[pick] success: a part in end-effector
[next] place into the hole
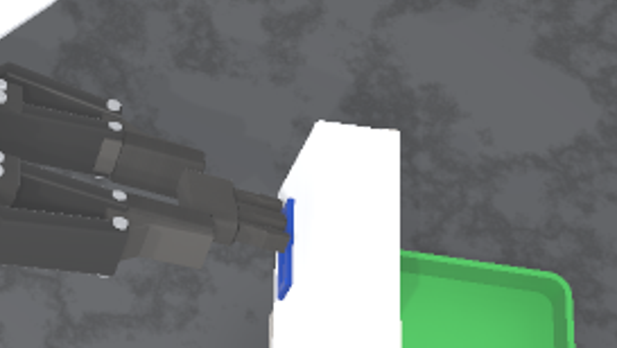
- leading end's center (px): (283,226)
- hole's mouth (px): (282,248)
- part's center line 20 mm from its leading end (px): (224,211)
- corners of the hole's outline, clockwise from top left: (285,208), (283,280), (278,288), (280,217)
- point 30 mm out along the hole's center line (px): (190,234)

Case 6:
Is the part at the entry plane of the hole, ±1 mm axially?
yes
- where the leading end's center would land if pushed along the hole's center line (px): (285,226)
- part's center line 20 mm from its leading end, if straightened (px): (222,217)
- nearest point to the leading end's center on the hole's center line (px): (280,248)

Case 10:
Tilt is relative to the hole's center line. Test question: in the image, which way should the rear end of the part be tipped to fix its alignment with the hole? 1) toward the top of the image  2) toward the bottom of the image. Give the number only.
2

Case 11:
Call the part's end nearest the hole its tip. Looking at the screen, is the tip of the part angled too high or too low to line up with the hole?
Too low

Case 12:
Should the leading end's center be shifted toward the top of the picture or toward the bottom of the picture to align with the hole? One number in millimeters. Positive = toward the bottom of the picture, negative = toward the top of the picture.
7.0

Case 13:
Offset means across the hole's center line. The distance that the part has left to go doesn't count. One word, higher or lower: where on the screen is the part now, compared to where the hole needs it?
higher

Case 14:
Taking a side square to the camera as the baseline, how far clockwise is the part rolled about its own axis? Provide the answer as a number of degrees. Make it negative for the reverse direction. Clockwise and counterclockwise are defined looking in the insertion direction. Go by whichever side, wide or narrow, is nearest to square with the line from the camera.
30

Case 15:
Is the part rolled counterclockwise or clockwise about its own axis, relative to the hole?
counterclockwise

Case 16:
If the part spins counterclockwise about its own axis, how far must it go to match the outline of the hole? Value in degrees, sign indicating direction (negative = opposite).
-32
